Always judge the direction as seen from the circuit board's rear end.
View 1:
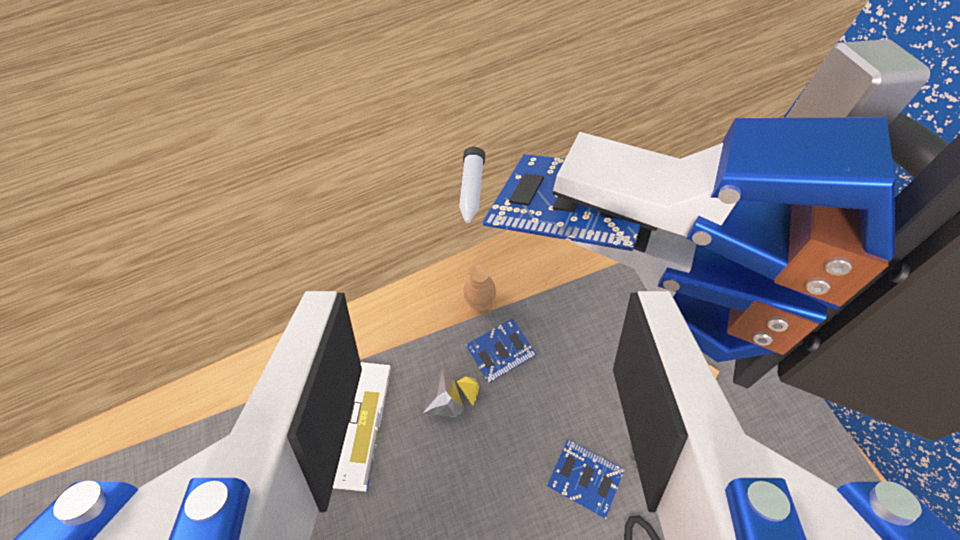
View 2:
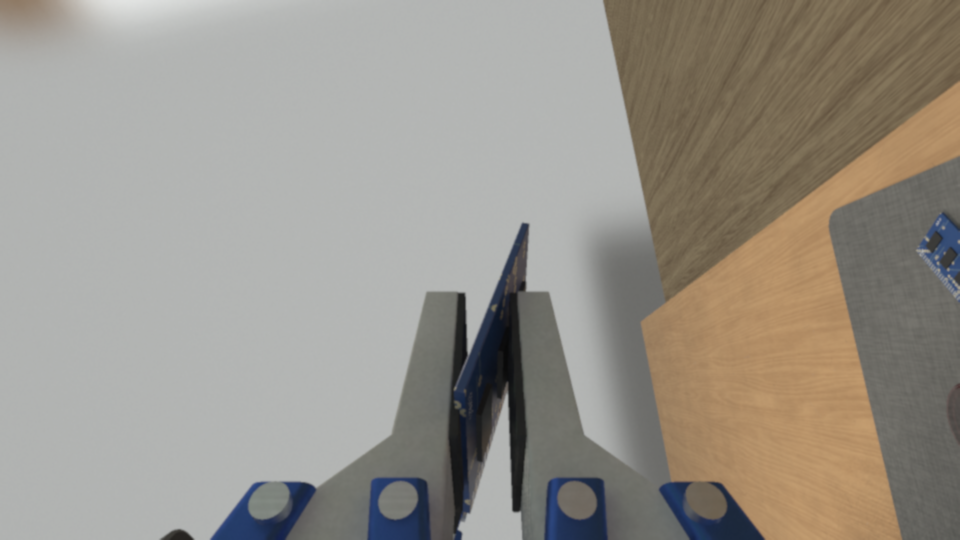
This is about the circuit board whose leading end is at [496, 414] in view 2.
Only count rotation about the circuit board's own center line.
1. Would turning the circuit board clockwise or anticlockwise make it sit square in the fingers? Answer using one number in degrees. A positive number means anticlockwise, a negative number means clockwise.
+15
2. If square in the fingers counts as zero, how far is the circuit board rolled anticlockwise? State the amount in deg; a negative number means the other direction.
-15
